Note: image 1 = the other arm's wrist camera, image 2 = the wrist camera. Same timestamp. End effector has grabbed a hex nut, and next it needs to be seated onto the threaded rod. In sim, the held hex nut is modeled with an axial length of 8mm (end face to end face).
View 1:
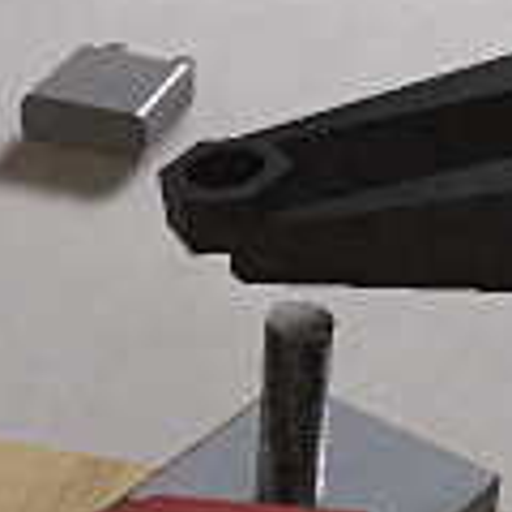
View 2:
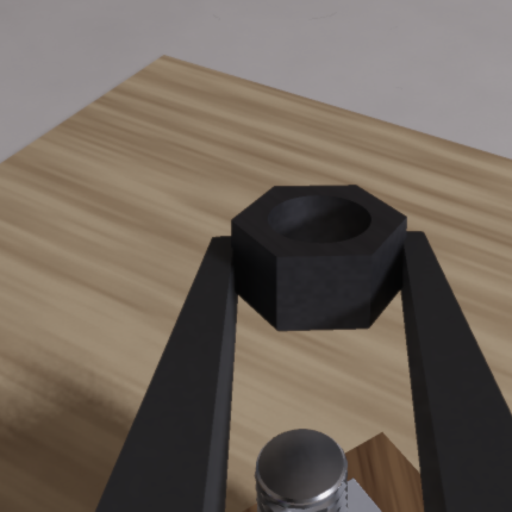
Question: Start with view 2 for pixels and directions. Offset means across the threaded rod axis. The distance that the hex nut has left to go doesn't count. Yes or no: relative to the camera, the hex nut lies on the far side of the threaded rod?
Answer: Yes
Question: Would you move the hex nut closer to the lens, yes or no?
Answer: Yes
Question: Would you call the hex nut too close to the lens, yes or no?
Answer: No
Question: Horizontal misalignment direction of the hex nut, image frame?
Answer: right
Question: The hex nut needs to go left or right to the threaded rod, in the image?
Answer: Left
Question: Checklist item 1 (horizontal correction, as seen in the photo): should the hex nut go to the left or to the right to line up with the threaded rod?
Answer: Left
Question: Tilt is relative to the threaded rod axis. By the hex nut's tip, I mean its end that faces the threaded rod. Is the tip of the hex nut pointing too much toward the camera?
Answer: Yes
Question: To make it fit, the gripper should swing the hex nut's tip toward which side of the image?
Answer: Right
